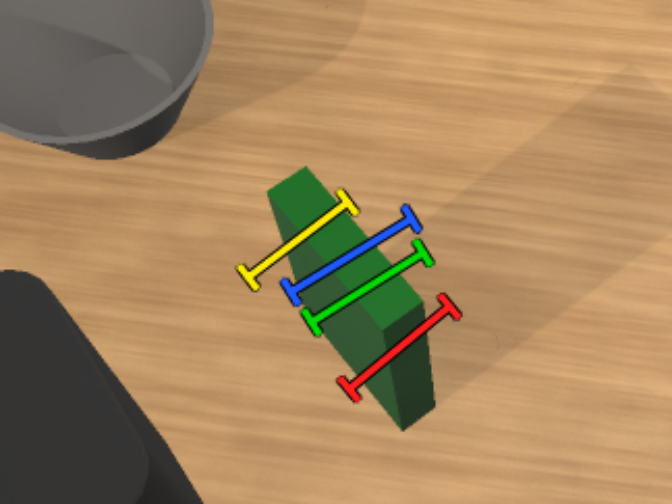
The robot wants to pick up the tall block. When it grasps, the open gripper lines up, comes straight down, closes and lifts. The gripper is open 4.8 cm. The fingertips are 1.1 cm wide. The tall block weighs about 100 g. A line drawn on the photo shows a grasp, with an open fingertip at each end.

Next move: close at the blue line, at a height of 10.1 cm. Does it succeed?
No.
